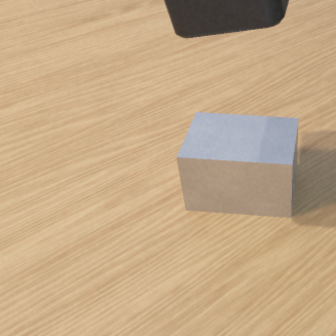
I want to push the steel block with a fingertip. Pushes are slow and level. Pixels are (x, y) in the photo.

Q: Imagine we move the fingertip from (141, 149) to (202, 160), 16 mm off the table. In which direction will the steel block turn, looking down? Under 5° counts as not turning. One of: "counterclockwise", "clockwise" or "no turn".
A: no turn
